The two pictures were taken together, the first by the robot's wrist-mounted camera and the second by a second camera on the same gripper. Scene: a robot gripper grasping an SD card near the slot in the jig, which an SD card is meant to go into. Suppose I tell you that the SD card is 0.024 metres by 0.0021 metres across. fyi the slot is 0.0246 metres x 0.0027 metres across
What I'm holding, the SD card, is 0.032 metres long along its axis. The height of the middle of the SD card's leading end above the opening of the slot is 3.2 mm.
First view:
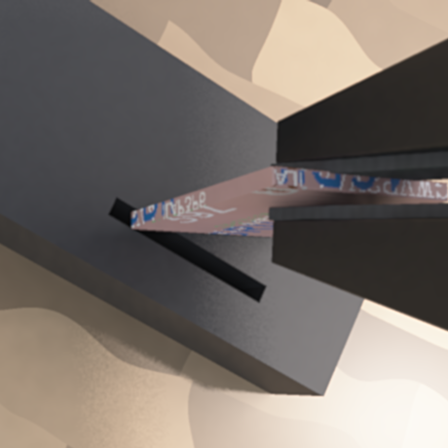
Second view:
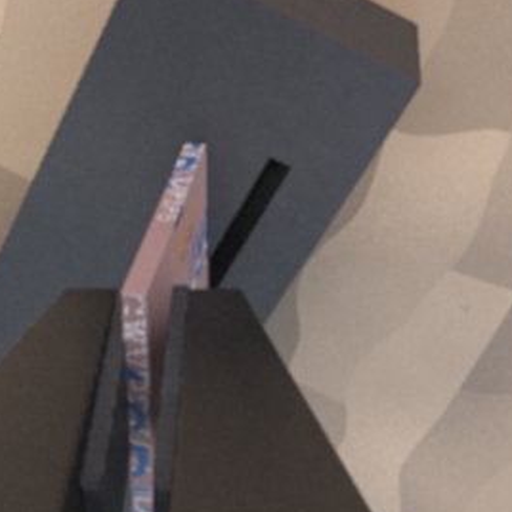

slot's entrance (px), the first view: (189, 251)
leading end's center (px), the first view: (212, 225)
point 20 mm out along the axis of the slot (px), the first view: (260, 236)
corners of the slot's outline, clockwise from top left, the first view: (116, 196), (266, 286), (259, 303), (107, 214)
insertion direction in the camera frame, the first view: [-0.41, 0.07, 0.91]
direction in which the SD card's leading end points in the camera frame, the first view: [-0.50, 0.10, 0.86]
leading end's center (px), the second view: (197, 247)
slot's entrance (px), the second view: (229, 247)
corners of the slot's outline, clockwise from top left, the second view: (269, 156), (292, 167), (193, 329), (172, 319)
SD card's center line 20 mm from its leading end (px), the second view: (163, 342)
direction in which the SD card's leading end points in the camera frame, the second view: [0.13, -0.50, 0.86]
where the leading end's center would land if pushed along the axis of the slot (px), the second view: (200, 231)
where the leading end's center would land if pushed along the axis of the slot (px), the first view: (202, 228)
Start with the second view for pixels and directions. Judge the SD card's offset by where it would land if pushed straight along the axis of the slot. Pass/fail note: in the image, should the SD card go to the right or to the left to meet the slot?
To the right
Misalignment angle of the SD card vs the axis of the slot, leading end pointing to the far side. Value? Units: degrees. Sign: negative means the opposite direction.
5
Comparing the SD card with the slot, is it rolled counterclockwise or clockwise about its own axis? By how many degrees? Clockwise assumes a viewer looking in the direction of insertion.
27° counterclockwise
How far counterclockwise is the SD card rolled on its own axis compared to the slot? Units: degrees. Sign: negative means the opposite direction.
27
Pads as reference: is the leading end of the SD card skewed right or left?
right
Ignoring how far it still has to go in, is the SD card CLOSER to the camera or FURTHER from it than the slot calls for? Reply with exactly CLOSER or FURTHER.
CLOSER
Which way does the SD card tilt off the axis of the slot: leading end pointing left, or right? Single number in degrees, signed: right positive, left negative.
3
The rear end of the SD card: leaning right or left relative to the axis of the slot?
left
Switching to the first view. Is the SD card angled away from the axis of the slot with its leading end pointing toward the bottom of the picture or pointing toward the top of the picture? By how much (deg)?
1° down
